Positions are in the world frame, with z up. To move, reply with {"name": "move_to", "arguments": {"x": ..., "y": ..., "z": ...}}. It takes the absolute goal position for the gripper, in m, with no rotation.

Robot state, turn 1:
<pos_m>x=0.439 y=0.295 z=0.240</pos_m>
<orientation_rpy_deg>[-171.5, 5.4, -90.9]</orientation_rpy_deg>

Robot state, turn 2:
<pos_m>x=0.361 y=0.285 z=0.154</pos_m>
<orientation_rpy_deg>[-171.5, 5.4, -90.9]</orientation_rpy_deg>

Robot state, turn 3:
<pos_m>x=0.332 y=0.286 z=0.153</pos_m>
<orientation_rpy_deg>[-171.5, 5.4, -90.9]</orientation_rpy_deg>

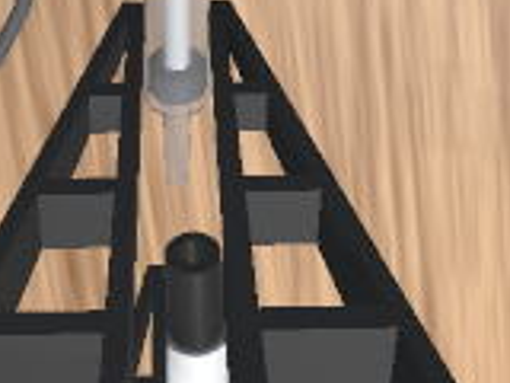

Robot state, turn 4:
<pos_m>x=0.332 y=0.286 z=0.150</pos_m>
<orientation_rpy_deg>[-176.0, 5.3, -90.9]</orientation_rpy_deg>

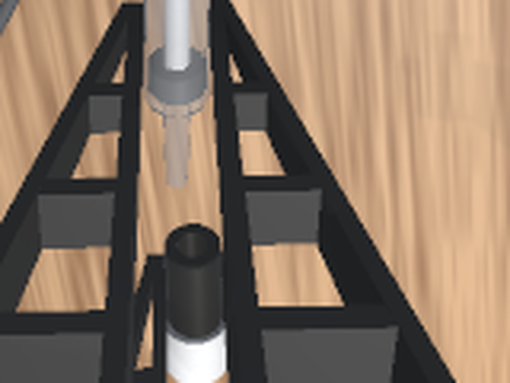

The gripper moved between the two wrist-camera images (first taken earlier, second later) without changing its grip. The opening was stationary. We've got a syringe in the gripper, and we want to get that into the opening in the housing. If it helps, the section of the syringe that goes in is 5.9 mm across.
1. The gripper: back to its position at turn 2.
{"name": "move_to", "arguments": {"x": 0.361, "y": 0.285, "z": 0.154}}
